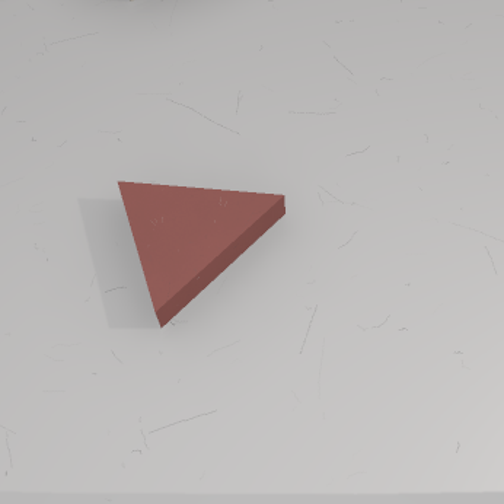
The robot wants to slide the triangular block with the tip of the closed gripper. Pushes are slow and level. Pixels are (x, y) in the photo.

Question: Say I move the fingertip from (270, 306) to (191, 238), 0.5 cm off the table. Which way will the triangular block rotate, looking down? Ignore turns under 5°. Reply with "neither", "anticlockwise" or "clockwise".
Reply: neither
